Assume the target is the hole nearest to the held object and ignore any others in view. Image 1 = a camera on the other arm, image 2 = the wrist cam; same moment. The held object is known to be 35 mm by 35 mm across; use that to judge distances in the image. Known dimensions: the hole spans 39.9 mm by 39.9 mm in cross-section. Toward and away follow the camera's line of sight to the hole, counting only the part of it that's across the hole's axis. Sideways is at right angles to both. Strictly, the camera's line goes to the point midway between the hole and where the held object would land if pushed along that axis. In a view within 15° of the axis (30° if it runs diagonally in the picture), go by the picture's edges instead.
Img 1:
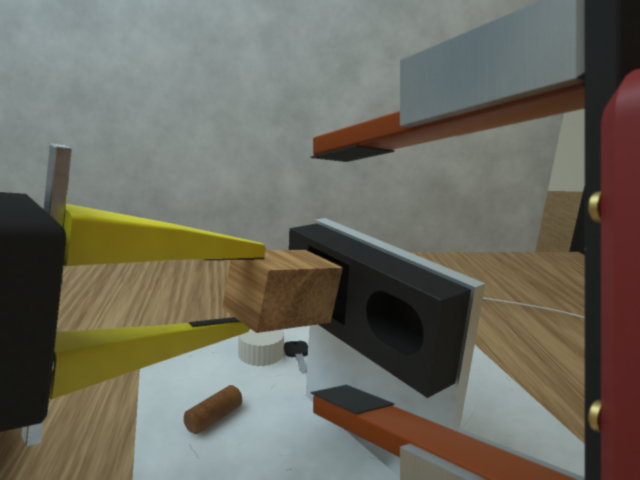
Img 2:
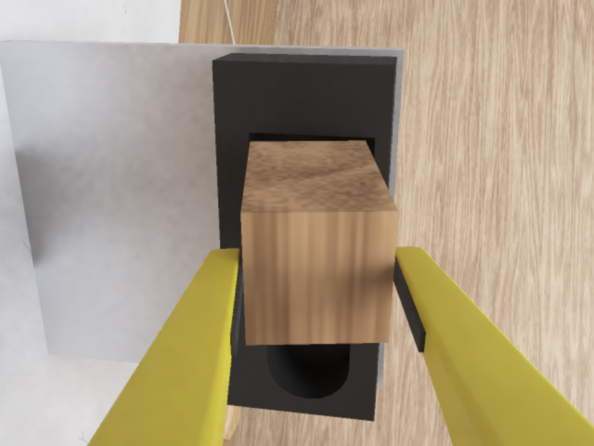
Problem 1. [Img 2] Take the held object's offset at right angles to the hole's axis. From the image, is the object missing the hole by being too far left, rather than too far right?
Yes

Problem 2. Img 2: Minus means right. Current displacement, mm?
0.9 mm

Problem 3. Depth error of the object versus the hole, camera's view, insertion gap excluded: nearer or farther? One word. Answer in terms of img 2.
nearer

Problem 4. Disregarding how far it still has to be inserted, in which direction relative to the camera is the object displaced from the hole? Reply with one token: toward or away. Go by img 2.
toward

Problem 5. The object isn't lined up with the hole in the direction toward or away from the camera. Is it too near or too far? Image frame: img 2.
Too near

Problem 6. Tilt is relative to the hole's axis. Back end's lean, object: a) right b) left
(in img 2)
a
